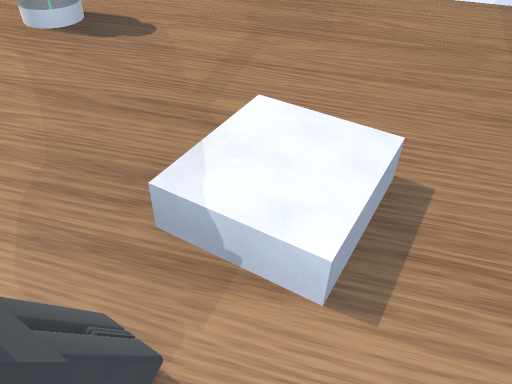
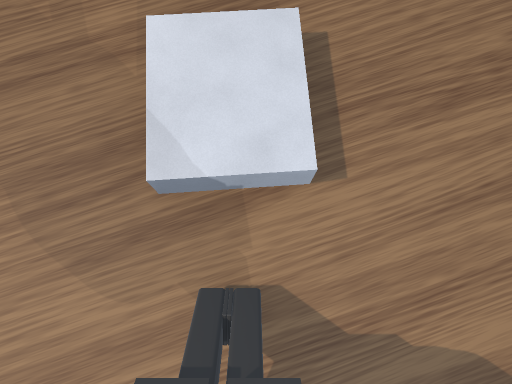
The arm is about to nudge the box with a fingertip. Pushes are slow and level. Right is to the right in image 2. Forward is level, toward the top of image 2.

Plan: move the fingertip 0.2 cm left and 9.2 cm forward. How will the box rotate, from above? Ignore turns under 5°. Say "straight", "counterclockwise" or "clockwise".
straight
